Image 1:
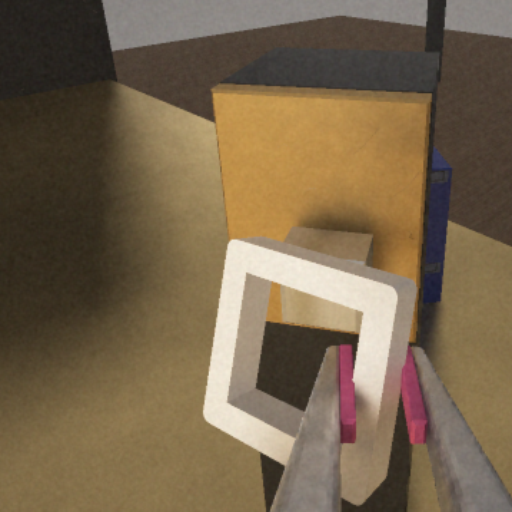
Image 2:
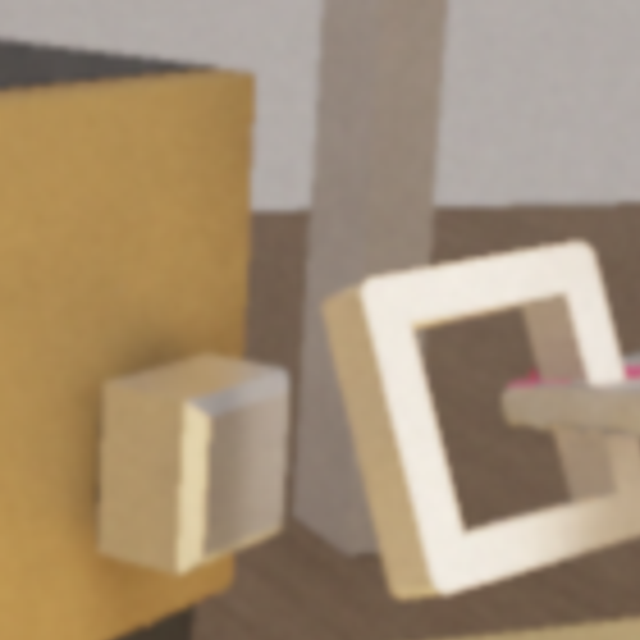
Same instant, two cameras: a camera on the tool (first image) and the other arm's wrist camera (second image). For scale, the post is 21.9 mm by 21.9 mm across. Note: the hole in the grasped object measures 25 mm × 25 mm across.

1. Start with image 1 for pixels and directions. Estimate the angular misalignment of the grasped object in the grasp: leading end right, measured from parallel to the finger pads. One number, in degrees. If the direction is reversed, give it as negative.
31

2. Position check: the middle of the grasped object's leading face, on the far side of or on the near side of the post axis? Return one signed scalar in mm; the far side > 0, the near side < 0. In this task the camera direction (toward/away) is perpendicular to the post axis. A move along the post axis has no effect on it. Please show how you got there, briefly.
Image 1: leading end at (316, 348), post at (320, 298)
Image 2: leading end at (471, 421), post at (246, 473)
Let g be the gap along the axis, d the offset away from image 1's camera, and s the offset to the right in image 1
s ≈ 2.9 mm
In image 1 it looks 8.8 mm out along the axis: 0.65 g + 0.76 d - 0.01 s = 8.8
In image 2 it looks -12.3 mm across the axis (down is positive): 1.0 d - 0.04 s = -12.3
Solving: g = 27.8 mm, d = -12.2 mm
=> -12.2

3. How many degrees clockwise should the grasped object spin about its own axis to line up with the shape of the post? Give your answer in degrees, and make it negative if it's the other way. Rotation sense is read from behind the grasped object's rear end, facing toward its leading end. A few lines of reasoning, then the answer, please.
Across its leading end, its midline runs from (301, 440) to (330, 255)
Matched to the post, that would run from (302, 440) to (329, 255)
So it's rolled about 1° clockwise
=> -1

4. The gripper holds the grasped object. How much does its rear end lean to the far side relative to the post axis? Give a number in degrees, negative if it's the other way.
-18

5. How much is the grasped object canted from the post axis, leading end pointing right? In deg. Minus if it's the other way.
26

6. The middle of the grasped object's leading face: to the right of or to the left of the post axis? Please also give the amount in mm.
2.9 mm right
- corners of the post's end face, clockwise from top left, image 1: (283, 263), (355, 272), (355, 331), (287, 322)
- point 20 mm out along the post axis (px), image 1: (297, 357)
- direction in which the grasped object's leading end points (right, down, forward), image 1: [0.51, 0.04, 0.86]
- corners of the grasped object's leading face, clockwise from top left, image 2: (317, 297), (543, 256), (614, 536), (392, 601)
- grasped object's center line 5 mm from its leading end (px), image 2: (497, 414)
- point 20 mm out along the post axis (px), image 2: (383, 506)
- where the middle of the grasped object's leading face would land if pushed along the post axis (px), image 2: (278, 380)
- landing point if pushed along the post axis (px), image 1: (345, 264)
